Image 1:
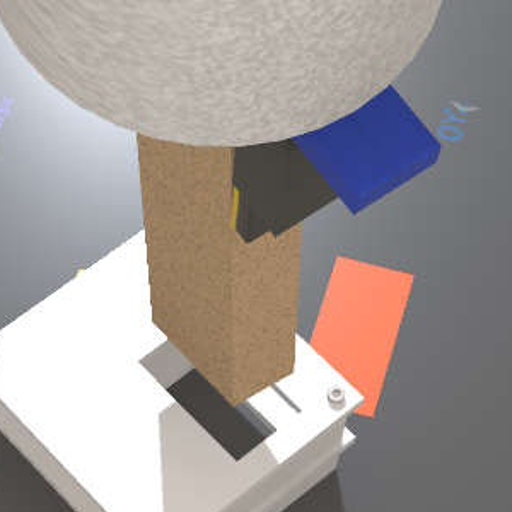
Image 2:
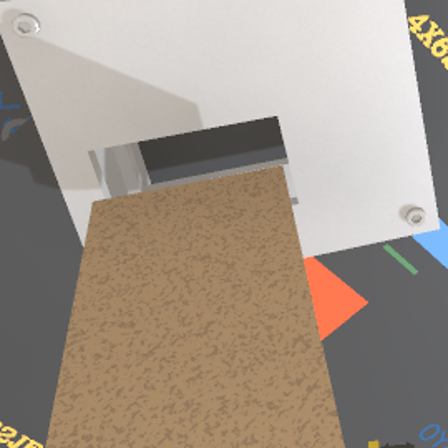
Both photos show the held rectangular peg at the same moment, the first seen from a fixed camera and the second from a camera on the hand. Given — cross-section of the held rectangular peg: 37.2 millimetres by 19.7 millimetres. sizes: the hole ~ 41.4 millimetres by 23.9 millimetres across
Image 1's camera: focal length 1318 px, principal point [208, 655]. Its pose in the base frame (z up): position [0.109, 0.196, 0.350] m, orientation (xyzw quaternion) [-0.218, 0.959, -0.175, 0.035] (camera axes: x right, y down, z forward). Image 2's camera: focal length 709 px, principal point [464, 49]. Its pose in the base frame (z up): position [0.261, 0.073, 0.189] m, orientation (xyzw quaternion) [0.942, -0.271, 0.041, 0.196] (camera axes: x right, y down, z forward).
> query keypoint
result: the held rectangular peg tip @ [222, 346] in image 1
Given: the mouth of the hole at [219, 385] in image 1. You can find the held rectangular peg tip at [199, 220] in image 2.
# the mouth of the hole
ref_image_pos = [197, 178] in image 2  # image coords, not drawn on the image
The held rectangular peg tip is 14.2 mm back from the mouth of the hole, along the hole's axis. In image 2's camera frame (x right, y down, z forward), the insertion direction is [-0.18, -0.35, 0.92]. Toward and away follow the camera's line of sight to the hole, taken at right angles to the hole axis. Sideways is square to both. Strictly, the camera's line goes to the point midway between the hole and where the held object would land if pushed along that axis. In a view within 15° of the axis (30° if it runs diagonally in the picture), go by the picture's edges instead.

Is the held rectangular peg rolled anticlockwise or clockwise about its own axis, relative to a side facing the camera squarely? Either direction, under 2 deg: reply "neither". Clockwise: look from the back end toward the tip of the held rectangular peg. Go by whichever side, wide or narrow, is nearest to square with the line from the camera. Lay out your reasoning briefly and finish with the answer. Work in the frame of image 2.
Across its tip, its midline runs from [103, 240] to [287, 202]
Square to the camera, that would run from [101, 231] to [288, 211]
So it's rolled about 7° anticlockwise
=> anticlockwise

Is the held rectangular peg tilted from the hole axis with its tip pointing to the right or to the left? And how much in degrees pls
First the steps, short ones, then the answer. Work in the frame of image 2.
Tip at [199, 220]
50 mm back along its center line: [204, 417]
If it were straight, that would be at [144, 412]
The difference has a component of 60.0 px to the right
At about 6.91 px/mm, that's 60.0 / 6.91 = 8.7 mm
Its back end leans asin(8.7 / 50) = 10° that way, so its tip points to the left
=> 10 deg left

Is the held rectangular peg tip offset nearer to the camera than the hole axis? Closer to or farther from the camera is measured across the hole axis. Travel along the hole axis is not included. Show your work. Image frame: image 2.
Image 2: tip at [199, 220], hole at [197, 178]
Image 1: tip at [222, 346], hole at [219, 385]
Let g be the gap along the axis, d the offset away from image 2's camera, and s the offset to the right in image 2
s ≈ 2.8 mm
In image 2 it looks 8.4 mm out along the axis: 0.52 g + 0.85 d - 0.01 s = 8.4
In image 1 it looks 0.5 mm across the axis (right is positive): 0.97 d - 0.26 s = 0.5
Solving: g = 14.1 mm, d = 1.3 mm
=> no

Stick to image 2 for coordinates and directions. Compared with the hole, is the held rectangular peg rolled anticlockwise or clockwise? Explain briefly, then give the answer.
Across its tip, its midline runs from [103, 240] to [287, 202]
Matched to the hole, that would run from [105, 247] to [286, 195]
So it's rolled about 6° clockwise
=> clockwise

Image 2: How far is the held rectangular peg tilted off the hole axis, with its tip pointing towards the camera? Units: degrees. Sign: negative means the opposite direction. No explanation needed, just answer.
0
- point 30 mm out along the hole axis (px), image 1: [221, 321]
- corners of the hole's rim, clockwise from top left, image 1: [137, 361], [202, 313], [302, 410], [236, 461]
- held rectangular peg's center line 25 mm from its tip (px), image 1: [220, 275]
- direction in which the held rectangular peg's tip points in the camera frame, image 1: [0.02, 0.51, 0.86]
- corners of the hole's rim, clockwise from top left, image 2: [87, 151], [277, 115], [298, 203], [119, 240]
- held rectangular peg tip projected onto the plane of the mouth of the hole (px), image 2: [208, 185]
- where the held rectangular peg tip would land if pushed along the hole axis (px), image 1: [221, 376]

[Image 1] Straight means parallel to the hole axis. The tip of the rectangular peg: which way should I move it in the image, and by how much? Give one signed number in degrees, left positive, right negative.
2°

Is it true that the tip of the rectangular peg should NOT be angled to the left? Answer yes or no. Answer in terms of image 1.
no
